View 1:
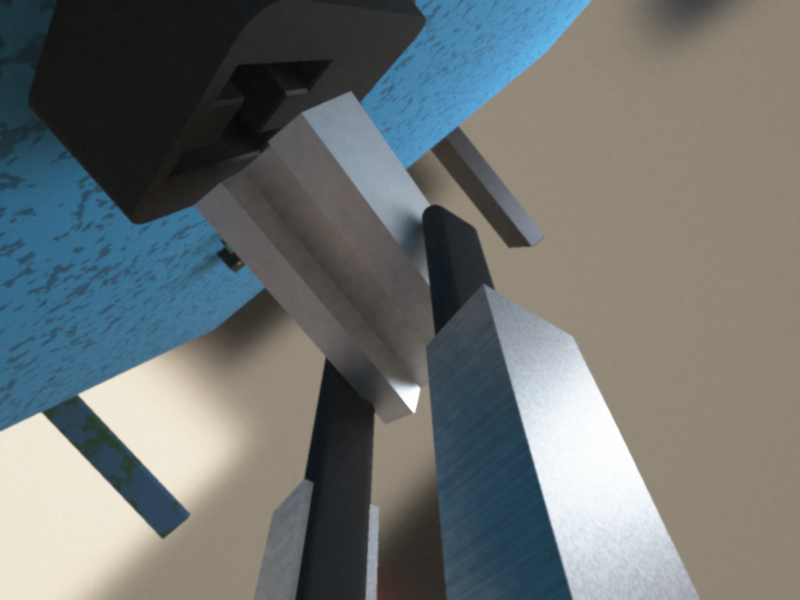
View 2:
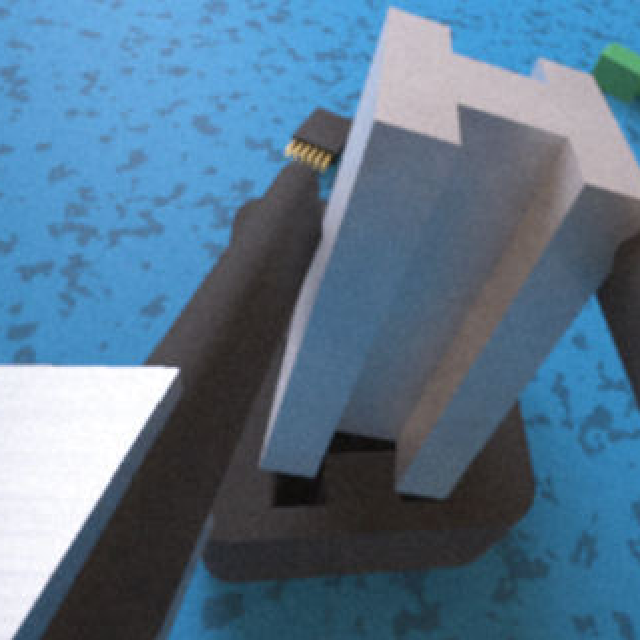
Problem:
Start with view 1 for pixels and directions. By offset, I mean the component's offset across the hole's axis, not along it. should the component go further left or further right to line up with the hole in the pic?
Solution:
further left
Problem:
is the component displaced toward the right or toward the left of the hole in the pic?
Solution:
toward the right
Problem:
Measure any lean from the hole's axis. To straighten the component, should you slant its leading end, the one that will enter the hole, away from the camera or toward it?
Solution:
away
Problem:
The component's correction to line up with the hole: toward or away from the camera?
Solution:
Away
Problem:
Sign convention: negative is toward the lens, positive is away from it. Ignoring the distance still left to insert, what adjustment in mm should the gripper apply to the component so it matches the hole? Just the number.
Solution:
1.4
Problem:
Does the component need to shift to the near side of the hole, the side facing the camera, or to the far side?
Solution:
far
